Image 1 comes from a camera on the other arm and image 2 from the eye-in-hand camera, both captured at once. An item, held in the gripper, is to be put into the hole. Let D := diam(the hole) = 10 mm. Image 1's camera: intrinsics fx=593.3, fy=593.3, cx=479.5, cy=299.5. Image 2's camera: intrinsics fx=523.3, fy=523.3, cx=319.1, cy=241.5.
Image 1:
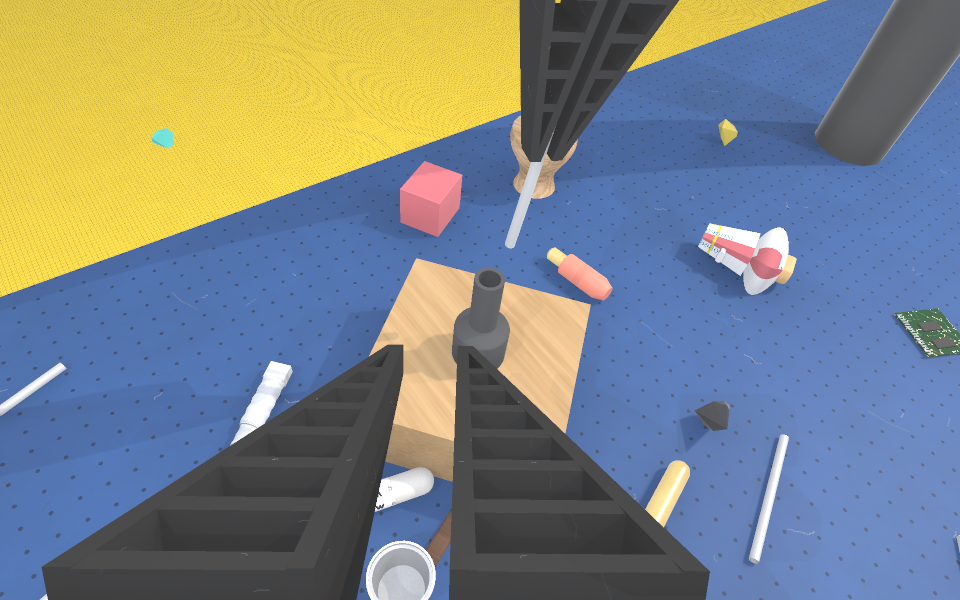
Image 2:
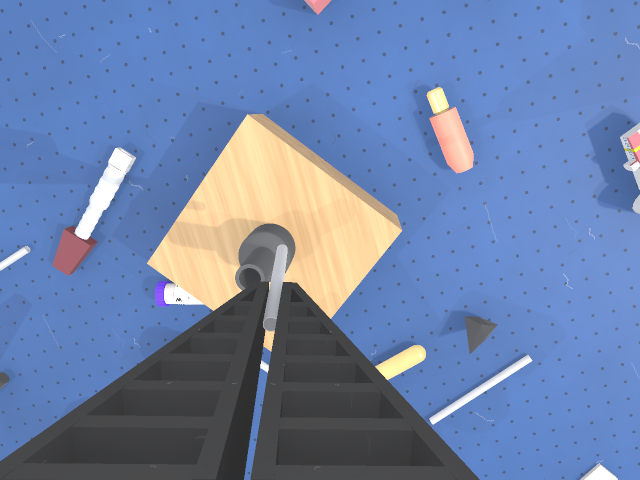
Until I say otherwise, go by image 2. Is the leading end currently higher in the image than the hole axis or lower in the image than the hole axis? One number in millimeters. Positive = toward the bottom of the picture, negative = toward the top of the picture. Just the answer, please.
-14.6
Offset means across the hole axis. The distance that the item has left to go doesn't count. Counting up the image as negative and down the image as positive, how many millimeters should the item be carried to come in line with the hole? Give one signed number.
+14.6 mm
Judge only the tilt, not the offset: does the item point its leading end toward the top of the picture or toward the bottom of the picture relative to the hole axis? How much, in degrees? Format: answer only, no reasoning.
1.6 degrees up
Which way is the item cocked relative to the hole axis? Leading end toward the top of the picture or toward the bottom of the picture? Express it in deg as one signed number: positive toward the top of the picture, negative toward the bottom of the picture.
1.6
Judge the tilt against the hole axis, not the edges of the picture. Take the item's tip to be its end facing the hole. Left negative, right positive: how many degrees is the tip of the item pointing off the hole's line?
-6.0°
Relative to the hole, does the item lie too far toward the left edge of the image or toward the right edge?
It lies too far toward the right edge.
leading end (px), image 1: [509, 244]
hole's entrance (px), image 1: [489, 278]
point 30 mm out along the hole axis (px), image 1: [497, 229]
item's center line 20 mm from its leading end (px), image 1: [520, 212]
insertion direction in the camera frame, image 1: [-0.09, 0.63, 0.77]
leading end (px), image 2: [282, 249]
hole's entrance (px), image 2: [249, 278]
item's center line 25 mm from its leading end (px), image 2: [279, 267]
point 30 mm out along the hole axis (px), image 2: [234, 301]
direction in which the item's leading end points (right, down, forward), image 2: [-0.03, -0.27, 0.96]
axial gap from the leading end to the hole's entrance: 2.9 mm
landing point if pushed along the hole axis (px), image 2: [283, 247]
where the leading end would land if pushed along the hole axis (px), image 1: [508, 249]
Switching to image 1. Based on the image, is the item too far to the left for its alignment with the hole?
No
